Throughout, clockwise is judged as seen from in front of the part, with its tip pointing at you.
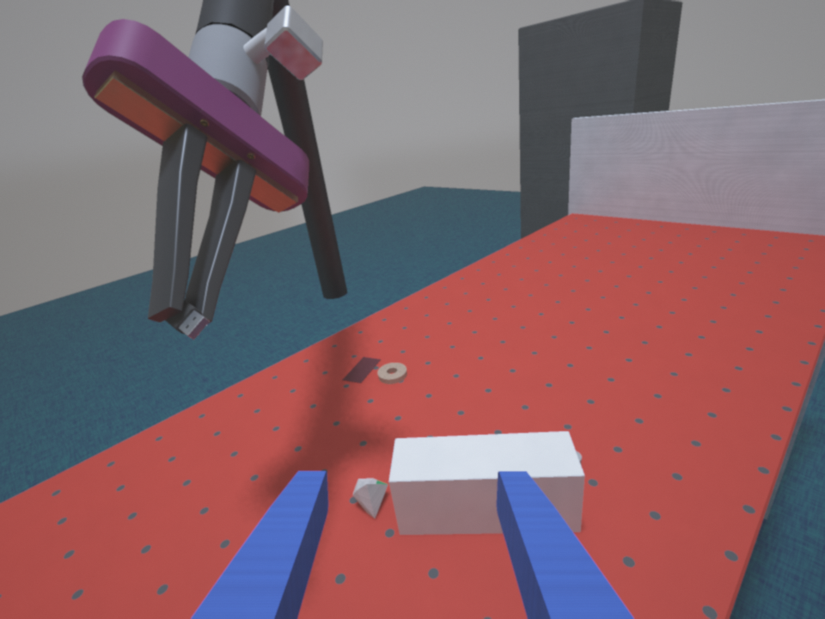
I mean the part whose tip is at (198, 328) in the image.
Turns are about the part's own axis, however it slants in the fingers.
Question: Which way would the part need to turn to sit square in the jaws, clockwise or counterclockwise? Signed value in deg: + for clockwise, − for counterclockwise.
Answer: -15.1

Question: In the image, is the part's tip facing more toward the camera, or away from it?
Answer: Toward

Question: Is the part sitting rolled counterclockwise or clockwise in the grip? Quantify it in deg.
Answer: Clockwise, 15.1 degrees
